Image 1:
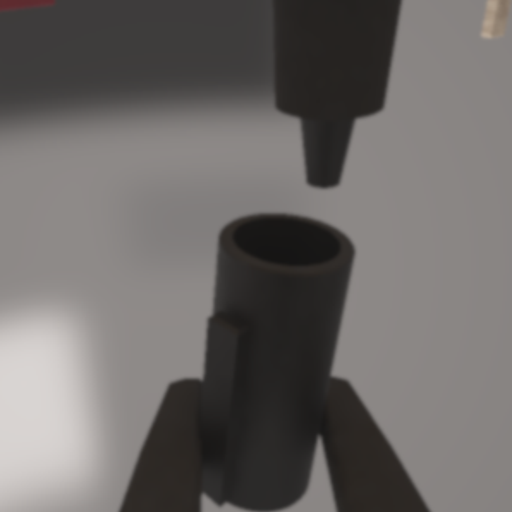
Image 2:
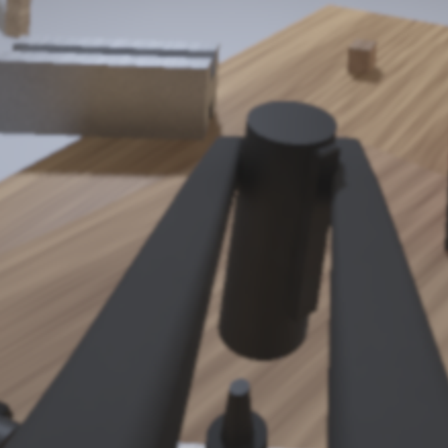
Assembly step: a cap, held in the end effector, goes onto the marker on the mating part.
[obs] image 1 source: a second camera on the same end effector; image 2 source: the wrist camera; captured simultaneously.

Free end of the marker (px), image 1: (323, 182)
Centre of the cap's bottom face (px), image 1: (286, 240)
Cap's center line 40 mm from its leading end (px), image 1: (255, 461)
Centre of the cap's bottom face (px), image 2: (262, 327)
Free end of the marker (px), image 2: (239, 386)
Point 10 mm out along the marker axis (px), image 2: (242, 334)
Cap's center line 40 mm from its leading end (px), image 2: (291, 127)
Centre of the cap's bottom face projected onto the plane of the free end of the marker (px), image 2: (260, 373)
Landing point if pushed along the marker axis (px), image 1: (289, 173)

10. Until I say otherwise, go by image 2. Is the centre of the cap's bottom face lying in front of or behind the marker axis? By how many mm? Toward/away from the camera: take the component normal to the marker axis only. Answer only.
Behind, 2.8 mm

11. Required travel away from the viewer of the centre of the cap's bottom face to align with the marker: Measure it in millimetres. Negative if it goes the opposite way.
-2.8

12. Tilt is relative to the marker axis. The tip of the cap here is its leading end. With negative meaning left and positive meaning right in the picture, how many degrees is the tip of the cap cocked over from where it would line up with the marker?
-5°

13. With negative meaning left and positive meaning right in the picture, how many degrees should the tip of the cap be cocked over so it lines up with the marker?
5°

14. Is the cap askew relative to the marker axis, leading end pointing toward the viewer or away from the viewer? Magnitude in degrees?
Away, 1 degree
